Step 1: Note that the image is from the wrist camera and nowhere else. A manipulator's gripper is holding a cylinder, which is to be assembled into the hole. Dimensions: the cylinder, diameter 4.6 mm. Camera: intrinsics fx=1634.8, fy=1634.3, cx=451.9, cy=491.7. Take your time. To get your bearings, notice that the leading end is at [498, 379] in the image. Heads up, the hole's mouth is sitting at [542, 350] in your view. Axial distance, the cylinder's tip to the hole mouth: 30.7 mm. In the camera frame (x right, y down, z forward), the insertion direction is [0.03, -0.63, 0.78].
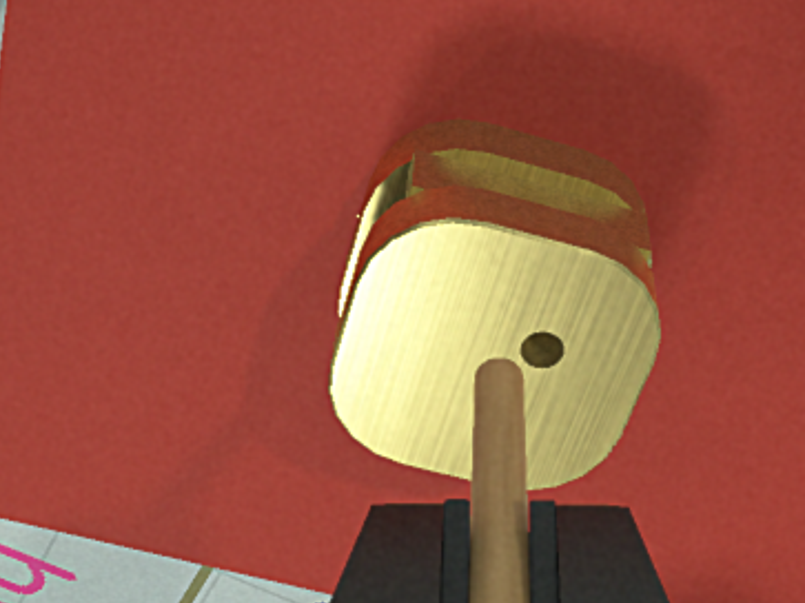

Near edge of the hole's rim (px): [542, 331]
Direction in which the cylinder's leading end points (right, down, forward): [0.02, -0.53, 0.84]
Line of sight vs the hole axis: 34°
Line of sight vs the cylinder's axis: 28°
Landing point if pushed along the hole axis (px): [500, 212]
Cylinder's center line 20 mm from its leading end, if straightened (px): [497, 520]
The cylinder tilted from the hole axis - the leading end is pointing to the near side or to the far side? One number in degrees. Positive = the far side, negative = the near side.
+7
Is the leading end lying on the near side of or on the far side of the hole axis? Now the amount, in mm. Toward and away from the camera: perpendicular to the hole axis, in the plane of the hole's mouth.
17.6 mm to the near side
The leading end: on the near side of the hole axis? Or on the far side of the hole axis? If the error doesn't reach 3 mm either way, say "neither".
Near side
